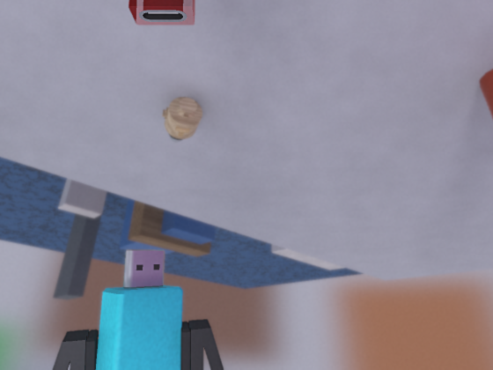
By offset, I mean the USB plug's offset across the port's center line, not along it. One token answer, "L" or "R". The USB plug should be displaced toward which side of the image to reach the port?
R
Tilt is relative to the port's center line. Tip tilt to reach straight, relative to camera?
8.2° toward the camera.
